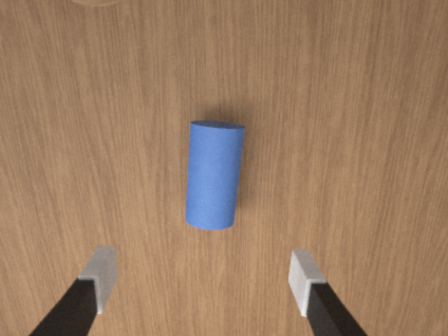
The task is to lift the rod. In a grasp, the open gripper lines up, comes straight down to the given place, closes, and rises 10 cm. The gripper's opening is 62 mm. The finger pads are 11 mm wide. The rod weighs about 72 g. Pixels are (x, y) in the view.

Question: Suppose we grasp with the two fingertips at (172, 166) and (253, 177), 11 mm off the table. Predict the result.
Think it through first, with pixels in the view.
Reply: Way in: clear.
The fingers overlap it by 27 mm from their tips.
Width at the pads: 37 mm
Once gripped, the pads press on it head-on.
Weight: about 72 g
Center of mass: (213, 174), 0 mm horizontally from the middle of where it's gripped
The pads can hold that.
Answer: It's held firmly, and lifts cleanly.
